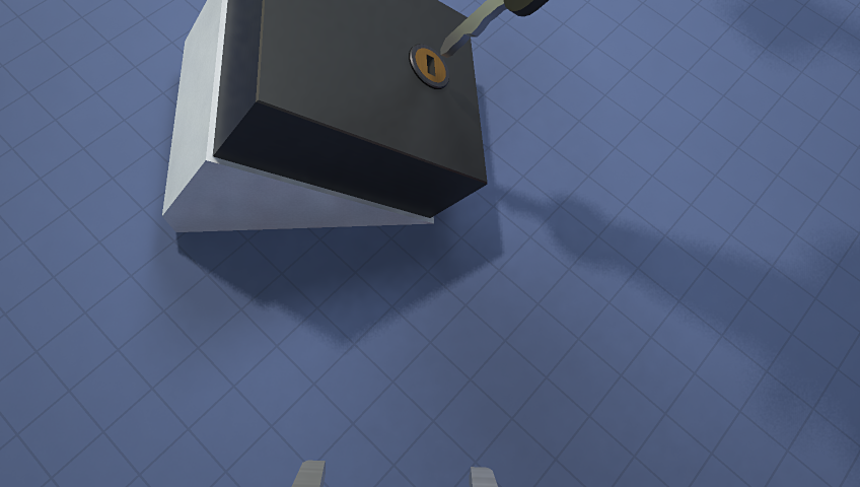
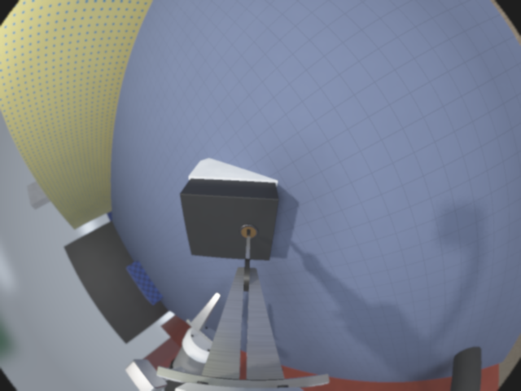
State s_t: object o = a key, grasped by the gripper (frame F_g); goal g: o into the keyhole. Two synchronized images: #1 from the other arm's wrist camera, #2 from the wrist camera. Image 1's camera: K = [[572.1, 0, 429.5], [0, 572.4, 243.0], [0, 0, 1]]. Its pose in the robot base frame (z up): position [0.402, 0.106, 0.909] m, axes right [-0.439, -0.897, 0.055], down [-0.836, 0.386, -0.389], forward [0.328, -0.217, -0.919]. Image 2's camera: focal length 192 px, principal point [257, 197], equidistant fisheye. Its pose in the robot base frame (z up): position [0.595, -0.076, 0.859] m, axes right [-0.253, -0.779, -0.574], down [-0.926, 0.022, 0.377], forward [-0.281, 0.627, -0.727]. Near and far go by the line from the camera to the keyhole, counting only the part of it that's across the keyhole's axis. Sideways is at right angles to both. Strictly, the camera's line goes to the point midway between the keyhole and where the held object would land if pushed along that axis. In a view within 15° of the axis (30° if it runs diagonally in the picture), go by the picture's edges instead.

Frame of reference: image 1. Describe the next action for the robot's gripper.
It's lined up and straight, so guide it straight in.
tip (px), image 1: [443, 53]
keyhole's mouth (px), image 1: [430, 65]
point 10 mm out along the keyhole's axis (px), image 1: [449, 48]
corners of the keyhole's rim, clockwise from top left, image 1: [426, 53], [433, 57], [435, 76], [427, 73]
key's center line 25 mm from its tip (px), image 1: [495, 7]
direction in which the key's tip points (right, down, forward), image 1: [-0.62, 0.34, 0.71]
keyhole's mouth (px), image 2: [248, 232]
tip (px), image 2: [248, 237]
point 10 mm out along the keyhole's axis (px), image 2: [248, 240]
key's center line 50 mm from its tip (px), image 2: [246, 284]
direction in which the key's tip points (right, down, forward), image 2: [0.00, -0.50, 0.87]
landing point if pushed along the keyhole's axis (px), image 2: [248, 232]
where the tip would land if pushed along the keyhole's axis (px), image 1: [431, 65]
